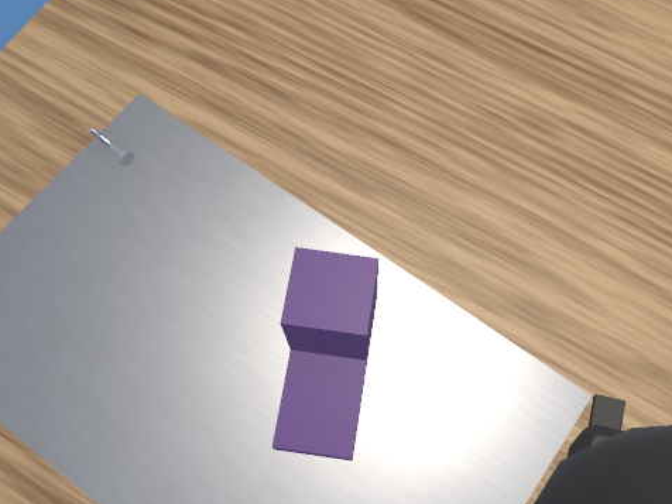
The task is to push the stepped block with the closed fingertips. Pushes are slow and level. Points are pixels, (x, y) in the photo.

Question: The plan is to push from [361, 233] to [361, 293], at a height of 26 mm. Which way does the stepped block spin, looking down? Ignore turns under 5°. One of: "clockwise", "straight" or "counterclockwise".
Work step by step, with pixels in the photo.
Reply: In the photo, it goes mostly down.
The center of mass is at [330, 327].
The push's line passes right of the center of mass.
Pushing down, right of the center of mass, turns it clockwise.
Answer: clockwise
